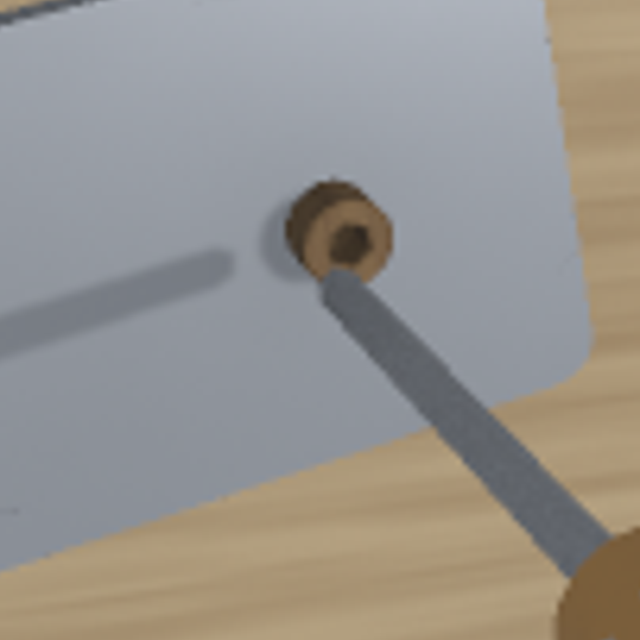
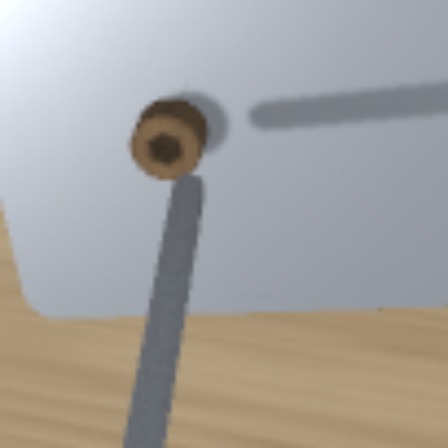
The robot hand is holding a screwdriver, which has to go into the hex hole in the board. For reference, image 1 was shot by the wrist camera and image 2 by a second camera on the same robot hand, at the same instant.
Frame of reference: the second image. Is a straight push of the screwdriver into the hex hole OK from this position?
Not yet. Swing the screwdriver's rear end 4 degrees left and 4 degrees closer to the camera, pivoting on its tip. Move the screwdriver 4 mm left and 1 mm farther from the camera. Then push it straight in.
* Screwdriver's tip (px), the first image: [337, 286]
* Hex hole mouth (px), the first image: [350, 246]
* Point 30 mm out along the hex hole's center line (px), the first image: [468, 372]
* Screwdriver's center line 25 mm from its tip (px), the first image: [420, 376]
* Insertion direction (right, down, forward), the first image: [-0.35, -0.20, 0.92]
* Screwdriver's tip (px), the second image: [189, 185]
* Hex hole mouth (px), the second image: [165, 150]
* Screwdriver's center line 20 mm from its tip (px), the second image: [172, 280]
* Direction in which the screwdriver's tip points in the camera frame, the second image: [0.27, -0.54, 0.79]
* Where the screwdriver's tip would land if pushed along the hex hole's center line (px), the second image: [199, 152]
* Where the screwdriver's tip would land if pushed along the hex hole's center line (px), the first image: [306, 252]
